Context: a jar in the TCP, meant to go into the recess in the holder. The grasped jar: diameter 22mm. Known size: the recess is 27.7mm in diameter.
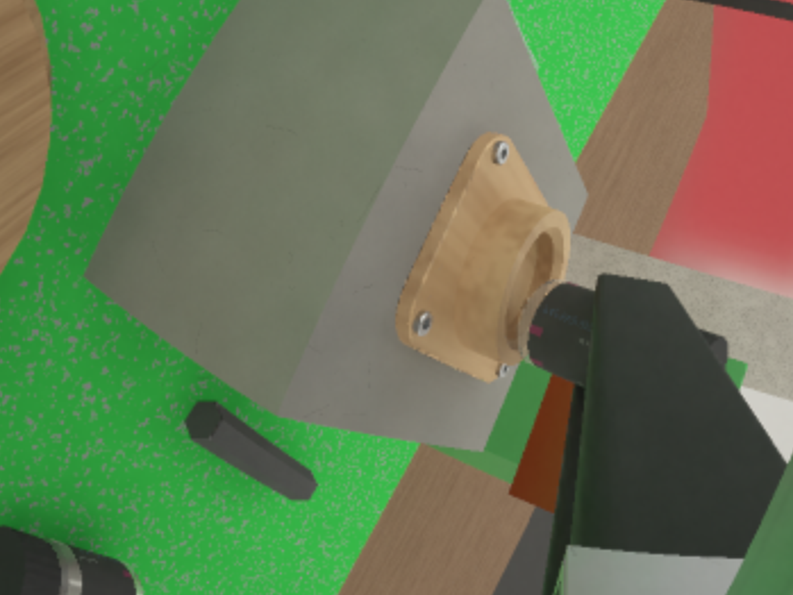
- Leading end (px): (540, 319)
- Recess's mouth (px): (536, 289)
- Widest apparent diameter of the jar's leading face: 73 px
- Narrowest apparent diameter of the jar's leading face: 39 px
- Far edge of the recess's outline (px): (552, 295)
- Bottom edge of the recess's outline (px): (517, 342)
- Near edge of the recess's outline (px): (517, 281)
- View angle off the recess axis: 71°
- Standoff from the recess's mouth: 2 mm
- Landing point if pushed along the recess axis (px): (531, 316)
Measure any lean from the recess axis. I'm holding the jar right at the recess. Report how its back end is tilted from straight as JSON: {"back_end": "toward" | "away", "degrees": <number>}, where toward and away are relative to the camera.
{"back_end": "toward", "degrees": 14}
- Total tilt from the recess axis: 14°
